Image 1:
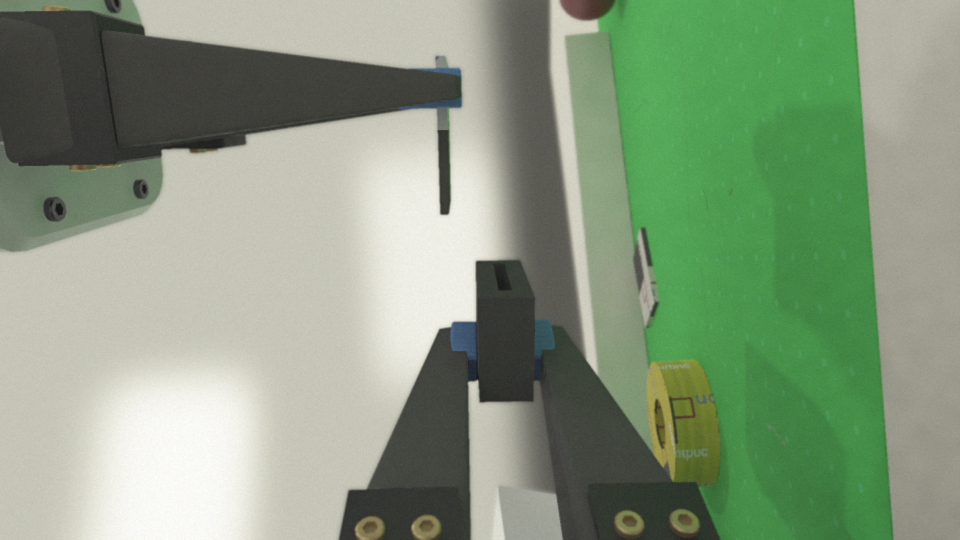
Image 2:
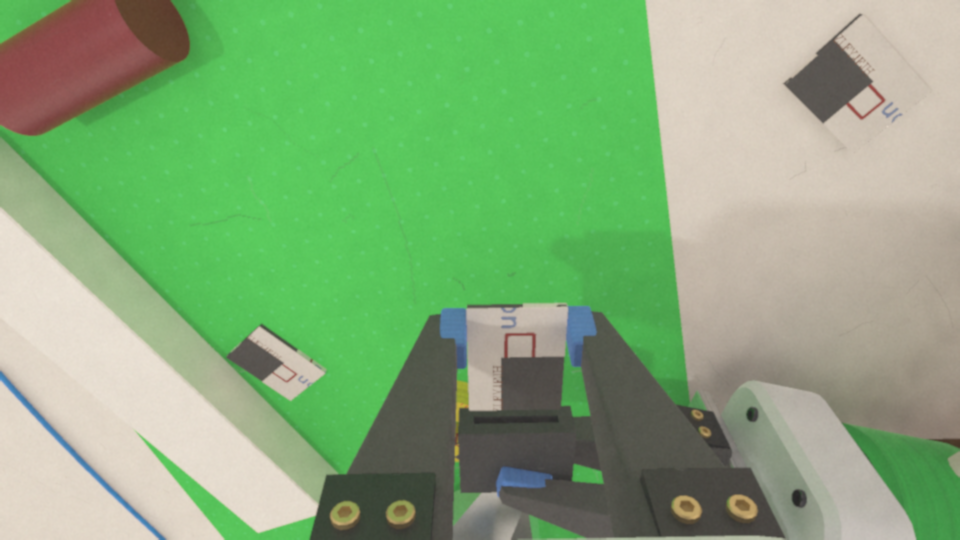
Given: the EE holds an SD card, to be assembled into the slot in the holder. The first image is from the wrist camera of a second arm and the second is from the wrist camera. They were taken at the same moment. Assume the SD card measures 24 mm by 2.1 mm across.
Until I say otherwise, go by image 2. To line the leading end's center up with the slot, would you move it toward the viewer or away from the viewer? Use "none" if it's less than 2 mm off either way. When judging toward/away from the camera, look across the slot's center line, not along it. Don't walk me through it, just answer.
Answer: away

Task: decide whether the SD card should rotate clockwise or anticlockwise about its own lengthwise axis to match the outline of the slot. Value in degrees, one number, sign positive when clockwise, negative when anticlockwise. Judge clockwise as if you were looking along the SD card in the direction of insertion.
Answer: 0

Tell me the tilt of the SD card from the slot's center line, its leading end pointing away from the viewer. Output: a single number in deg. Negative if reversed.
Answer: 0

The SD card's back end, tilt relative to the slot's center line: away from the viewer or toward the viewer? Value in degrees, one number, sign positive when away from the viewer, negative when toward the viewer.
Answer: 0

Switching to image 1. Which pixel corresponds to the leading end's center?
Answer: (446, 207)

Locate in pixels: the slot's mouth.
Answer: (501, 275)

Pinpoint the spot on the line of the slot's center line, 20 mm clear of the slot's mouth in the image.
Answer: (501, 190)

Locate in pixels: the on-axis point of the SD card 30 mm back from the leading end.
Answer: (442, 69)

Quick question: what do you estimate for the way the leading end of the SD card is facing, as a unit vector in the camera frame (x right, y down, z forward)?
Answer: [0.01, 0.97, 0.24]

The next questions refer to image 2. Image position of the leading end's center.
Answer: (514, 407)

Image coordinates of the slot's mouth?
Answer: (515, 419)

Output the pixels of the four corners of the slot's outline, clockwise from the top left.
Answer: (473, 416), (557, 415), (558, 422), (473, 423)

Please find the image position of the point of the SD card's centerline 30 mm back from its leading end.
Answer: (516, 312)

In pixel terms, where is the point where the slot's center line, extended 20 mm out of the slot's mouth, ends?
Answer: (516, 365)

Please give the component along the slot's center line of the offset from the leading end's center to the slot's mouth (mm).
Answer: 16.1 mm

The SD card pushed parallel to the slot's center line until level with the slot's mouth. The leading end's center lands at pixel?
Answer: (514, 452)

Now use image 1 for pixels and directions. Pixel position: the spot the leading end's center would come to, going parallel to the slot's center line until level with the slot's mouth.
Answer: (447, 275)

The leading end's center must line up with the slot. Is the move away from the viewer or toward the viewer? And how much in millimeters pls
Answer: toward, 1.0 mm
